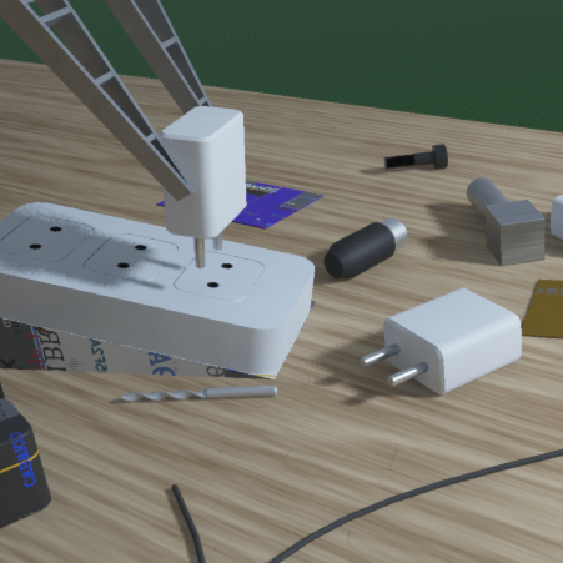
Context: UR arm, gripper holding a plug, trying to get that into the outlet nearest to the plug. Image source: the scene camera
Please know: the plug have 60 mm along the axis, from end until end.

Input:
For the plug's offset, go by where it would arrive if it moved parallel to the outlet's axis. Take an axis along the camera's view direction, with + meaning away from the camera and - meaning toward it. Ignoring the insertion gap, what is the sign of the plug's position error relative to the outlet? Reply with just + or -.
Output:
-
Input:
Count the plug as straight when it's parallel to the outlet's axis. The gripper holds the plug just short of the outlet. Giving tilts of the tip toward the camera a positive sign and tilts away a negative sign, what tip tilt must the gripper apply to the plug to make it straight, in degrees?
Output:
-2°
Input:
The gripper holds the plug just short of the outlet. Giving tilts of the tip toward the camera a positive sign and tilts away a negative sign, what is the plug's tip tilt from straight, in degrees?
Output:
+2°
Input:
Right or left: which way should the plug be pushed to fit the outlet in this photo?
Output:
It should be pushed to the right.
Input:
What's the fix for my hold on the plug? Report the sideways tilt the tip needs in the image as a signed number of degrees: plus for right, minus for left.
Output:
-6°
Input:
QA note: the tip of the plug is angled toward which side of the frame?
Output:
Right
